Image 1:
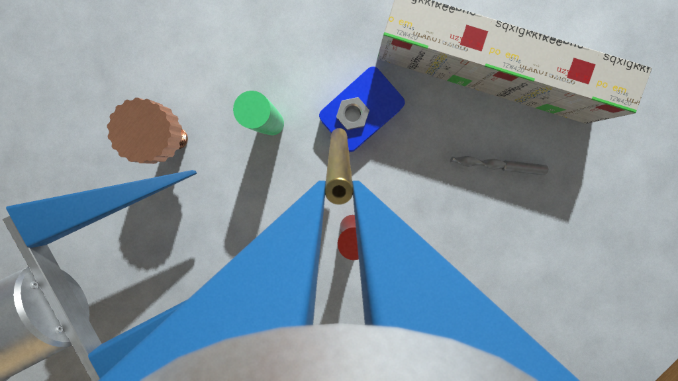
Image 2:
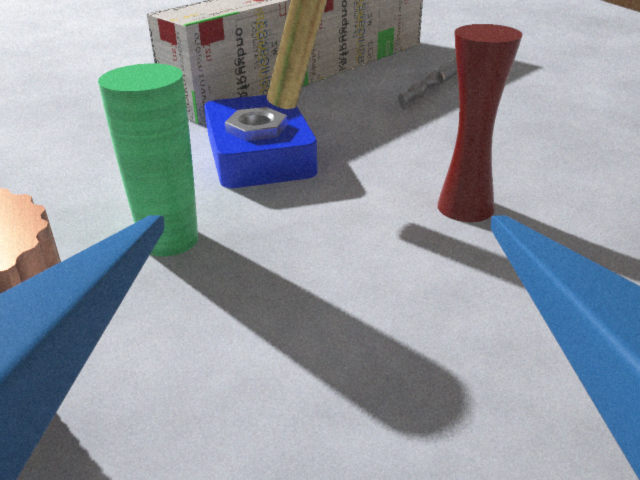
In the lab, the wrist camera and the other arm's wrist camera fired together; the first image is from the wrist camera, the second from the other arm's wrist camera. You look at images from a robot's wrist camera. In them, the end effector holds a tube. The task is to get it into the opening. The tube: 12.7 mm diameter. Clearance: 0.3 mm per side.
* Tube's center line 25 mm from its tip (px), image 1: (338, 143)
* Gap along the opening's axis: 15.6 mm
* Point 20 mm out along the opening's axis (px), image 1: (353, 108)
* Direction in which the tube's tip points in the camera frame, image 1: [0.00, -0.36, 0.93]
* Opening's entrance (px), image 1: (352, 113)
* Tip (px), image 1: (338, 136)
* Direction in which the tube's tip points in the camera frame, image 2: [-0.28, 0.73, 0.62]
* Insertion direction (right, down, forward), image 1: [0.03, -0.05, 1.00]
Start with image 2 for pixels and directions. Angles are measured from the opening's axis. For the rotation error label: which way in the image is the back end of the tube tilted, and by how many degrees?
Right, 16°
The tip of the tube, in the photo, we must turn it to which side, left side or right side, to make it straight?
right
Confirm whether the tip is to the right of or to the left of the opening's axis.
Right
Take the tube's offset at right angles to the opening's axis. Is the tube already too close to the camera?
Yes
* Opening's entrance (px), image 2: (256, 118)
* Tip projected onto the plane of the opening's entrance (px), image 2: (283, 135)
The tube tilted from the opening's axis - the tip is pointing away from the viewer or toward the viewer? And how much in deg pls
9° away
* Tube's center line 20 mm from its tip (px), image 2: (294, 55)
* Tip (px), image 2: (282, 100)
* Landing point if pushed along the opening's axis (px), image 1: (339, 138)
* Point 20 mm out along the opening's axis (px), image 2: (252, 74)
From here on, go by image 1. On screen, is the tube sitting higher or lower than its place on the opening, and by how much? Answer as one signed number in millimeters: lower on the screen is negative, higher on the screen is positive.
-20.6 mm
